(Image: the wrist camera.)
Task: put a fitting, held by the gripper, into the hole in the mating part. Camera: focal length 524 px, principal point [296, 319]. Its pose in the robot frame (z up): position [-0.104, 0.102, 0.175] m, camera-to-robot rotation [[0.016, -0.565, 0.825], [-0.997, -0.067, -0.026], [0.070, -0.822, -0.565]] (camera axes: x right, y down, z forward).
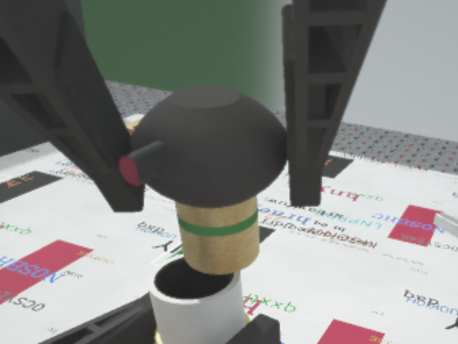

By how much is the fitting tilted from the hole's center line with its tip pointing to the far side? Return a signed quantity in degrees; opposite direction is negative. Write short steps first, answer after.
Tip at [222, 253]
30 mm back along its center line: [209, 137]
If it were straight, that would be at [207, 135]
The difference has a component of 1.4 px to the near side
At about 1.62 px/mm, that's 1.4 / 1.62 = 0.9 mm
Its tail end leans asin(0.9 / 30) = 2° that way, so its tip points to the far side
Answer: 2
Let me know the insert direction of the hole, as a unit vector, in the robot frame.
[0.08, -0.09, -0.99]
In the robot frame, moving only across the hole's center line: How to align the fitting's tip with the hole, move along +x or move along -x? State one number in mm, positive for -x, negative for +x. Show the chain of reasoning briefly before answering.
Move right ≈ -7.9 mm, along [0.22, -0.97, 0.10]
Move to the far side ≈ 1.2 mm, along [0.97, 0.23, 0.06]
x: -7.9 × 0.22 + 1.2 × 0.97 = -0.6 mm
Answer: 0.6
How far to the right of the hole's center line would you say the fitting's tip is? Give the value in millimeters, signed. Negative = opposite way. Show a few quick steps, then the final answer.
Tip at [222, 253], hole at [194, 276]
Gap along the axis ≈ 6.4 mm
Pushed straight in, it lands at [224, 274]
Its miss has a component of 30.5 px right
Scale that way ≈ 3.86 px/mm
Offset = 30.5 / 3.86 = 7.9 mm
Answer: 7.9
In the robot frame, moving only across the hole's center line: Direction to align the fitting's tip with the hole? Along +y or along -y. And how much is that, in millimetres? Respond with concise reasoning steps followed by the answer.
Move right ≈ -7.9 mm, along [0.22, -0.97, 0.10]
Move to the far side ≈ 1.2 mm, along [0.97, 0.23, 0.06]
y: -7.9 × -0.97 + 1.2 × 0.23 = 7.9 mm
Answer: 7.9 mm +y
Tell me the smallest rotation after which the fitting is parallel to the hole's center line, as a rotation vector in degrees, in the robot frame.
[-1, 1, 0]
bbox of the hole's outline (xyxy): [156, 256, 231, 298]
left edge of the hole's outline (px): [156, 280]
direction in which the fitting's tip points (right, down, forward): [0.00, 0.76, 0.65]
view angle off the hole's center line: 57°
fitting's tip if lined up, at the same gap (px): [190, 255]
